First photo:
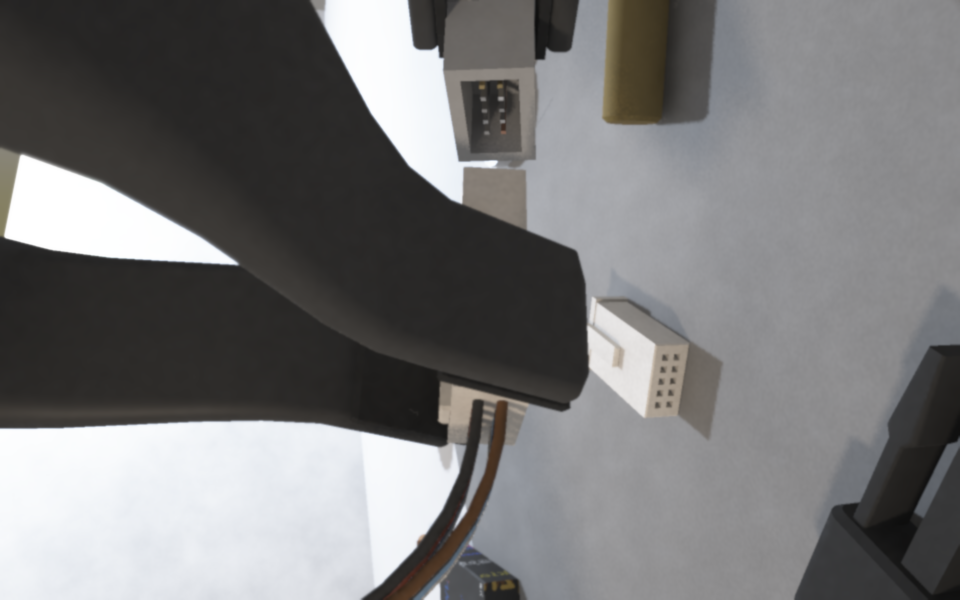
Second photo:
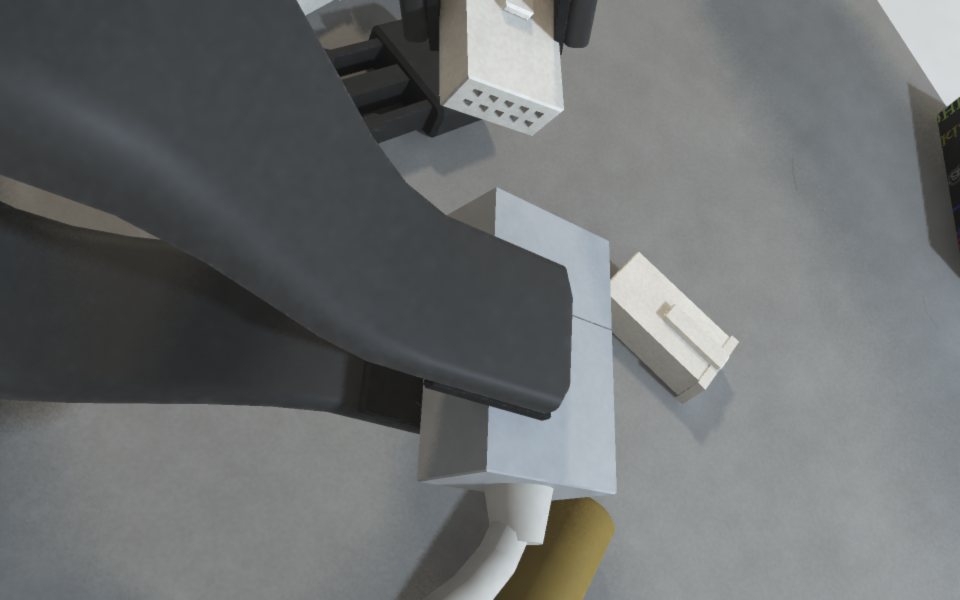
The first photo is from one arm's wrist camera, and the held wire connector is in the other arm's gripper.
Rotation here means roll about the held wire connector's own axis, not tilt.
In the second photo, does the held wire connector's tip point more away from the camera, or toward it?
Toward

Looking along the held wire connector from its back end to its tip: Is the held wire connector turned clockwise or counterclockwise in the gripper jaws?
Counterclockwise

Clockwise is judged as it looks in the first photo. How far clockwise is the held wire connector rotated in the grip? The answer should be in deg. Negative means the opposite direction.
-31.6

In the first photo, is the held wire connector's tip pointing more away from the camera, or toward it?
Away

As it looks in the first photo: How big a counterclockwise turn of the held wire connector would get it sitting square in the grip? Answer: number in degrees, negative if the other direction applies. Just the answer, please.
-31.6
